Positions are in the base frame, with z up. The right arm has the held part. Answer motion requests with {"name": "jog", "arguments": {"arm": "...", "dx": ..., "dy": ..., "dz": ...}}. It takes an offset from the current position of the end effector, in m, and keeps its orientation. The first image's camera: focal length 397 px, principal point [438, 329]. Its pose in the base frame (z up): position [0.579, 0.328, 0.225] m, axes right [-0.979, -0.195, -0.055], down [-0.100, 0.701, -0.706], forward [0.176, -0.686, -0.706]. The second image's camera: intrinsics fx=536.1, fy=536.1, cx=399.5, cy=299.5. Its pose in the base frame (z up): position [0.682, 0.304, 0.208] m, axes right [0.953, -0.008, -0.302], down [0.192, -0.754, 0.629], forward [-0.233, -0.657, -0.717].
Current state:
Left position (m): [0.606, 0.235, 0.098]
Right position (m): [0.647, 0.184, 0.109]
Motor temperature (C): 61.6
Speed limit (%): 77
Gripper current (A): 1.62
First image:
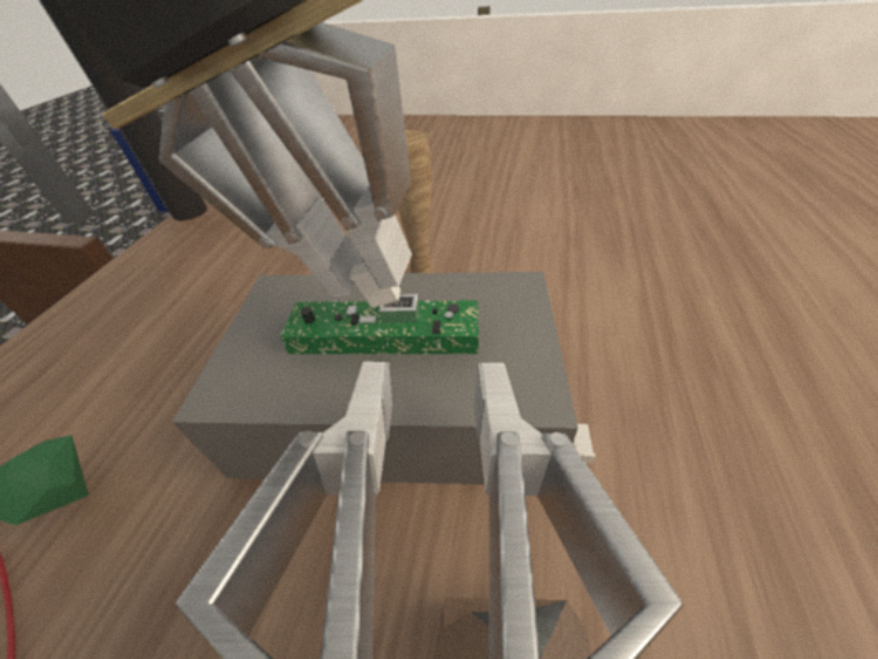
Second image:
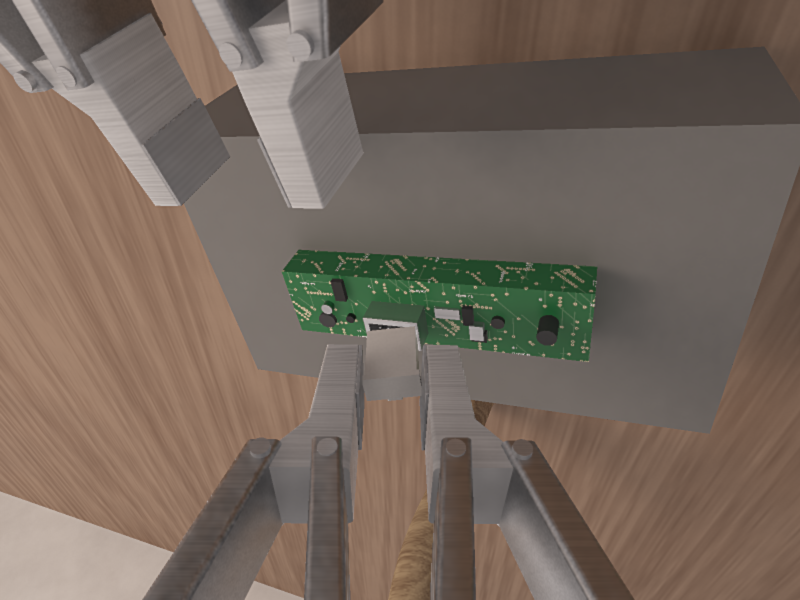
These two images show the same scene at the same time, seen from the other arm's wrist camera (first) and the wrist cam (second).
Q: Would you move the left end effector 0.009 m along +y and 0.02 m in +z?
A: {"name": "jog", "arguments": {"arm": "left", "dx": 0.000, "dy": 0.009, "dz": 0.020}}
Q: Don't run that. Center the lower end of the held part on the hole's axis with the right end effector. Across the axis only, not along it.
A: {"name": "jog", "arguments": {"arm": "right", "dx": -0.003, "dy": -0.008, "dz": 0.000}}
